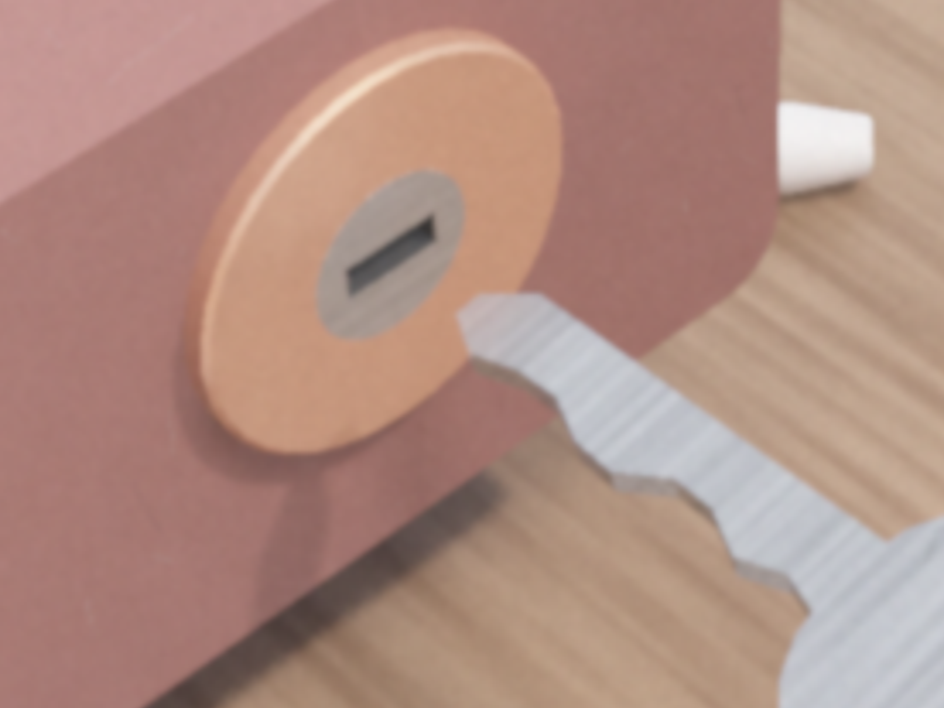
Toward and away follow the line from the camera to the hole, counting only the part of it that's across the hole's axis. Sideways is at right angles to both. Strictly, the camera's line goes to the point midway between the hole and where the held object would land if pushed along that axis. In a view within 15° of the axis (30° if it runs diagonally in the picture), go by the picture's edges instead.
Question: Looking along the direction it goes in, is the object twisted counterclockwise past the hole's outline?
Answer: Yes.
